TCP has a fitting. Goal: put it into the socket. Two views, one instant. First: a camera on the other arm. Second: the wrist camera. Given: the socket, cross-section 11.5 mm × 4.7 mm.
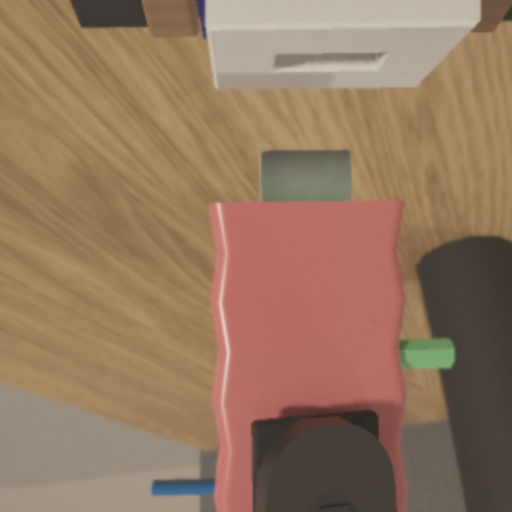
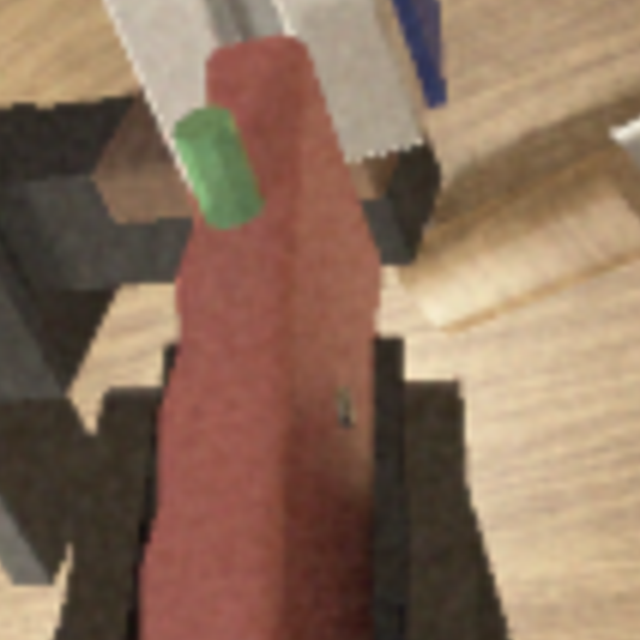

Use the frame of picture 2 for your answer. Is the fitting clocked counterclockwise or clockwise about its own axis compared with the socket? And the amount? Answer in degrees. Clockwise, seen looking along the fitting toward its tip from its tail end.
Clockwise, 2.1°

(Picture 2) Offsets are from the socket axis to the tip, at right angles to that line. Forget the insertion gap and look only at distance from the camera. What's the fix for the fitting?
Move it toward the camera.

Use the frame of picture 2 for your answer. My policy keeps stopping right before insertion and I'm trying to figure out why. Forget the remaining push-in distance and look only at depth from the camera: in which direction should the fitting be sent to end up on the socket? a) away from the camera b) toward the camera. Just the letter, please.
b

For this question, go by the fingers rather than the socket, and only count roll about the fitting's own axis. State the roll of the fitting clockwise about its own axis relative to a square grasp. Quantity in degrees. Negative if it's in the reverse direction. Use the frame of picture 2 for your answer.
-13.2

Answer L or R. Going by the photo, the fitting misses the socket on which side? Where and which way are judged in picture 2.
R
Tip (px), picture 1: (303, 153)
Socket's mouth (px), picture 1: (327, 62)
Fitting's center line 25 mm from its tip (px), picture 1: (307, 370)
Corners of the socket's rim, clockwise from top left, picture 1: (276, 55), (386, 53), (375, 69), (273, 71)
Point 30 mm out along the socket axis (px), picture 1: (329, 337)
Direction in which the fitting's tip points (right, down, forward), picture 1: [-0.02, -1.00, -0.03]
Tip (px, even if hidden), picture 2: (300, 126)
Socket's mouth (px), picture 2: (254, 40)
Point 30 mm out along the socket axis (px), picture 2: (236, 303)
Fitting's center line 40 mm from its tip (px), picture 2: (278, 551)
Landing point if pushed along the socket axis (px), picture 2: (302, 56)
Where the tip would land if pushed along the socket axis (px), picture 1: (303, 72)

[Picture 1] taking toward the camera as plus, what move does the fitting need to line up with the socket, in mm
+2.5 mm

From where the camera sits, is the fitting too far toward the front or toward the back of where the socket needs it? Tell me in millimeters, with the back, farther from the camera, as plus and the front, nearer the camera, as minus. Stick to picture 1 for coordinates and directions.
+2.5 mm
